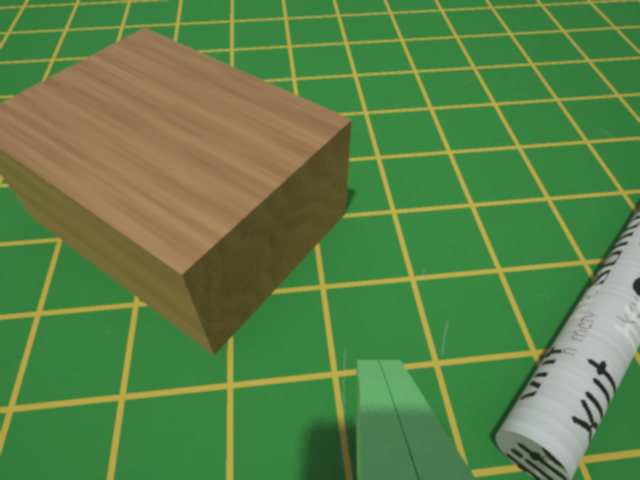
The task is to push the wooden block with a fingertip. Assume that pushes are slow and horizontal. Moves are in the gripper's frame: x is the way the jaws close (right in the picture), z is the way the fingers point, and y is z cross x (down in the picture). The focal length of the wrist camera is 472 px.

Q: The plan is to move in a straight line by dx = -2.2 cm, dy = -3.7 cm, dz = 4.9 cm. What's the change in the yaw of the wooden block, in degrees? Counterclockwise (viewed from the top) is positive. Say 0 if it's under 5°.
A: 19
